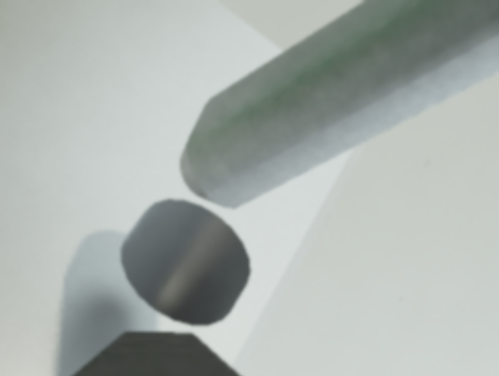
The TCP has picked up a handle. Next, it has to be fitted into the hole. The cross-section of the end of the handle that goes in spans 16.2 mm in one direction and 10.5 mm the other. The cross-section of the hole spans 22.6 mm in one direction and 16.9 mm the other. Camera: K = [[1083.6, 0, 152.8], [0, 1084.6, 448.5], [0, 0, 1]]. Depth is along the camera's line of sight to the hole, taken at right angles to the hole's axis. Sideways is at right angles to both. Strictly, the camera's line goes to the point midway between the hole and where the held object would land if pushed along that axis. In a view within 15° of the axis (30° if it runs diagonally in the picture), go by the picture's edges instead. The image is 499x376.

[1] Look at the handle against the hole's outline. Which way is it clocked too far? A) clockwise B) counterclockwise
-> B
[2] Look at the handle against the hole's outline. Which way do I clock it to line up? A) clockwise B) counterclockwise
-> A
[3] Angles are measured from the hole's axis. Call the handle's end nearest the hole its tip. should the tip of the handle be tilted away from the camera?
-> no
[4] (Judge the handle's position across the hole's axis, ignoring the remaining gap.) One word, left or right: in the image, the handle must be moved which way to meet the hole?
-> right
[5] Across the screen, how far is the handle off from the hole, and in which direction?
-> 5.4 mm to the left
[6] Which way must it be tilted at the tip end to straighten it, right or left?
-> right
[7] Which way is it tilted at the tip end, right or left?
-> left
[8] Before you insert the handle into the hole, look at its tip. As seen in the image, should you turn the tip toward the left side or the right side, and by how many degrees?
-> The right side, 21 degrees
